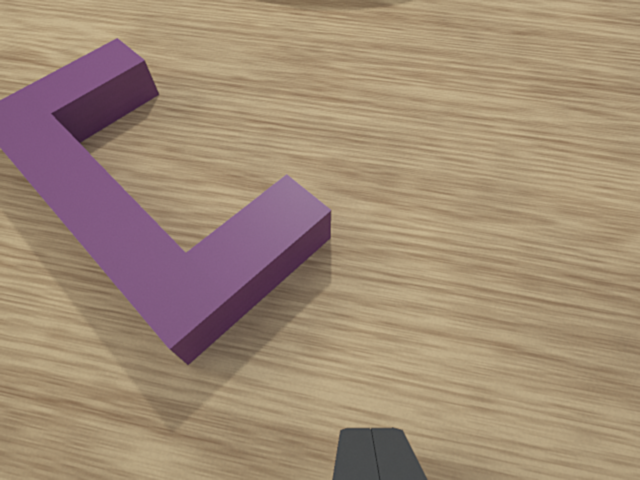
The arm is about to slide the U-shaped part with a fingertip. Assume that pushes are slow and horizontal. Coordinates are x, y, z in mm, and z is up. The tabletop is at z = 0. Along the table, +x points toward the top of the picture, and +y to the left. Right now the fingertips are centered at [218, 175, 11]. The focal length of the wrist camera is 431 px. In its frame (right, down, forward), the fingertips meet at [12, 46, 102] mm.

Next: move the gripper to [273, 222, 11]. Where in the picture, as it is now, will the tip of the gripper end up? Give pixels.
[201, 236]

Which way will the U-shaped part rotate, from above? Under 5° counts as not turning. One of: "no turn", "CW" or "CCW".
no turn

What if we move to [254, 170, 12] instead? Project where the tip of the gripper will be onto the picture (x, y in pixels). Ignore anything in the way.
[382, 292]
